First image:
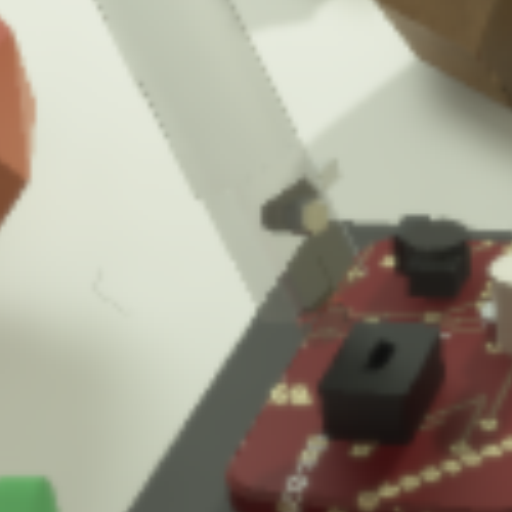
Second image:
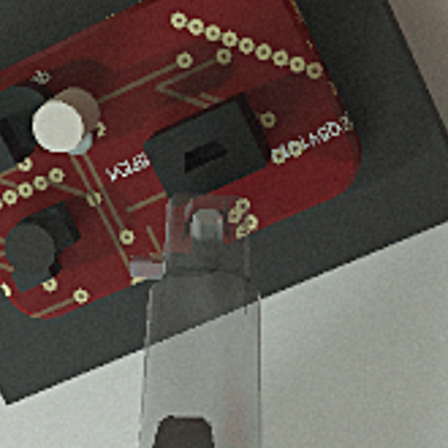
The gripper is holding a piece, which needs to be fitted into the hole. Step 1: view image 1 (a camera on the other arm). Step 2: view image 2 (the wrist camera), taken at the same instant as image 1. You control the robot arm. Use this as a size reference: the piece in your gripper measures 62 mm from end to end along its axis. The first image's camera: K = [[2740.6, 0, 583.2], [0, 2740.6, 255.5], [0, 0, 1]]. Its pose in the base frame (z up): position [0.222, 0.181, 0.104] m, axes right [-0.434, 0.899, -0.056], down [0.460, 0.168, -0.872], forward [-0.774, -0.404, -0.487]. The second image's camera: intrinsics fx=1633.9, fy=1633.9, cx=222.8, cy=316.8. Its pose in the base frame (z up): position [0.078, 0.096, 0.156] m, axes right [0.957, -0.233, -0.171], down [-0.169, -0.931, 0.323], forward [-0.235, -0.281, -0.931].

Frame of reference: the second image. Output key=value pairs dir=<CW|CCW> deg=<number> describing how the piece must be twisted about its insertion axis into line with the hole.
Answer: dir=CCW deg=30.3
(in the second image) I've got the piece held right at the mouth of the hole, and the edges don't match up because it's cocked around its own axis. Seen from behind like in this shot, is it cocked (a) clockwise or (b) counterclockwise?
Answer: a
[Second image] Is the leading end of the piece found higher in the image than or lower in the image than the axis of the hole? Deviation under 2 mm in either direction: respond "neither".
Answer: lower
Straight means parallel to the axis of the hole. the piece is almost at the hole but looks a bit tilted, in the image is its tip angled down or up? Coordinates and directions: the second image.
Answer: its tip is angled up.
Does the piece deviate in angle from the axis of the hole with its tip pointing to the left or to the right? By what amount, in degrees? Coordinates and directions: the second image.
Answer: 8.8 degrees left
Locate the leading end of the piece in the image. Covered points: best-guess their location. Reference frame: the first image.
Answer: (334, 335)
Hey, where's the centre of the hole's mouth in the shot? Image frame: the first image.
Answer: (380, 356)
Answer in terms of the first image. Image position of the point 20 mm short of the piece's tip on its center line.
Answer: (243, 156)
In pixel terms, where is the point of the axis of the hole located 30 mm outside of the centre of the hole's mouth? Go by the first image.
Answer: (349, 68)
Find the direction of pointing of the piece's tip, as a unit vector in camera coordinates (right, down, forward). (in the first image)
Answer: [0.39, 0.84, 0.38]
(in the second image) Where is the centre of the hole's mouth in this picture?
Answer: (204, 155)
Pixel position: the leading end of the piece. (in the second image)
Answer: (207, 200)
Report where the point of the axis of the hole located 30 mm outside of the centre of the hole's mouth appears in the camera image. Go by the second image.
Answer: (150, 223)
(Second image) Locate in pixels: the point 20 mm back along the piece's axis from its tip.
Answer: (204, 300)
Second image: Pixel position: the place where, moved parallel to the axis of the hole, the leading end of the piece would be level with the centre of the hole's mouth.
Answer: (209, 198)
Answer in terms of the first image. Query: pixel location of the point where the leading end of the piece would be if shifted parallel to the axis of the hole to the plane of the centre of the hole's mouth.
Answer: (335, 342)
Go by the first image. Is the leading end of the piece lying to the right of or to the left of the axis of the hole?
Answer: left
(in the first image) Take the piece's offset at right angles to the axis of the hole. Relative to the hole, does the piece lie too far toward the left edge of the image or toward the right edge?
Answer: It lies too far toward the left edge.
